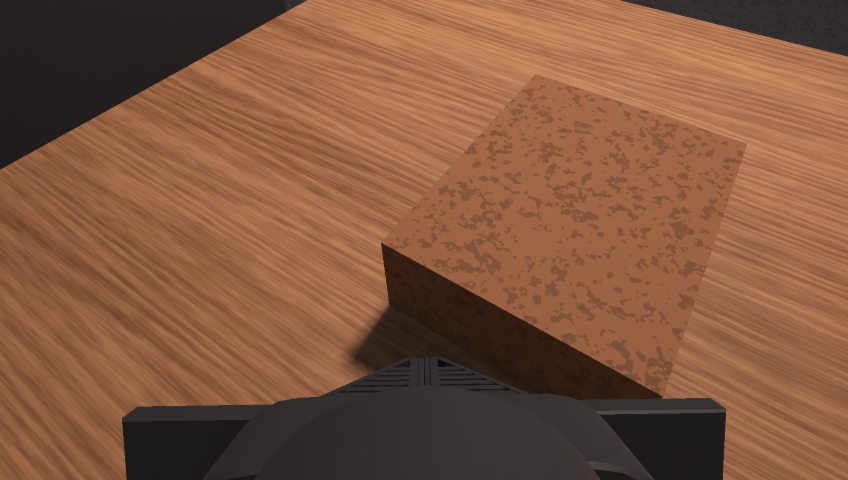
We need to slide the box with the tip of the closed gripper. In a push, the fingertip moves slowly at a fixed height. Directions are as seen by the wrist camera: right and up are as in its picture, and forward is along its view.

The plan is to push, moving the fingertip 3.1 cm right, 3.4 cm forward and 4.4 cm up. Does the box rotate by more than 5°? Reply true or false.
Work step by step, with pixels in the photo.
The push goes from (424, 366) to (502, 231).
In the photo, it goes mostly up.
The center of mass is at (566, 224). Projected to the push's height, it's at (575, 203).
The push's line passes left of the center of mass.
Pushing up, left of the center of mass, turns it clockwise.
Answer: true

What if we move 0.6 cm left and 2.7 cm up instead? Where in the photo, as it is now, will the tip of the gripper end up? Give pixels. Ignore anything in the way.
(404, 283)

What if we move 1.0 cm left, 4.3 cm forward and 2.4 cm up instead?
(399, 278)

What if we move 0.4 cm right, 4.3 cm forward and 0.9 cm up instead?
(433, 315)

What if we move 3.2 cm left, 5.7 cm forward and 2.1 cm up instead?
(353, 282)

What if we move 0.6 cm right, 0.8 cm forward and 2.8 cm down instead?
(442, 441)
